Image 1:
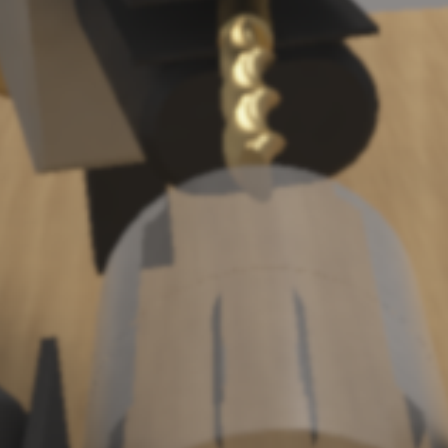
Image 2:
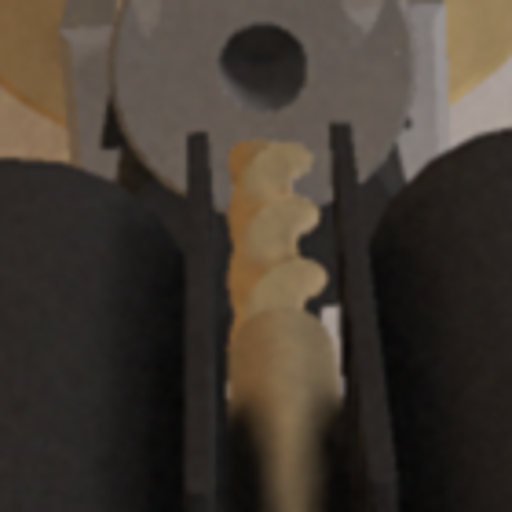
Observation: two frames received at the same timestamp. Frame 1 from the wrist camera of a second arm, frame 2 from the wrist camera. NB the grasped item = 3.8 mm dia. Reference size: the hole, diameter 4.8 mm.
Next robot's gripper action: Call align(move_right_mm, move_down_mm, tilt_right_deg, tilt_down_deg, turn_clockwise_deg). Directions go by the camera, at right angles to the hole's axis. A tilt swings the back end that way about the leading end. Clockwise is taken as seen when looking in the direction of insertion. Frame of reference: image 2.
align(-0.1, 0.5, 0, 0, 0)
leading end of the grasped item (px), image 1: (256, 174)
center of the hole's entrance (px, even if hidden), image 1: (258, 317)
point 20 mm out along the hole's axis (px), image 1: (249, 188)
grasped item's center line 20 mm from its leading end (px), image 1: (248, 79)
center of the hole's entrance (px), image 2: (262, 68)
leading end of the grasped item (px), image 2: (270, 159)
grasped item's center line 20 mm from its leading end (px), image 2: (277, 282)
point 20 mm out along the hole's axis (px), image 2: (267, 158)
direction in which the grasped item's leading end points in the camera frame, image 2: [0.03, -0.35, 0.94]
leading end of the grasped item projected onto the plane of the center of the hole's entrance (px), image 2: (264, 59)
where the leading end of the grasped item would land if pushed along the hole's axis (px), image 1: (267, 315)

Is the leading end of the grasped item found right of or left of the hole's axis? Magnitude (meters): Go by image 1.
0.0005 m right

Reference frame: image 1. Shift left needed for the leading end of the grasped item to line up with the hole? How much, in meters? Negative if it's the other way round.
0.0005
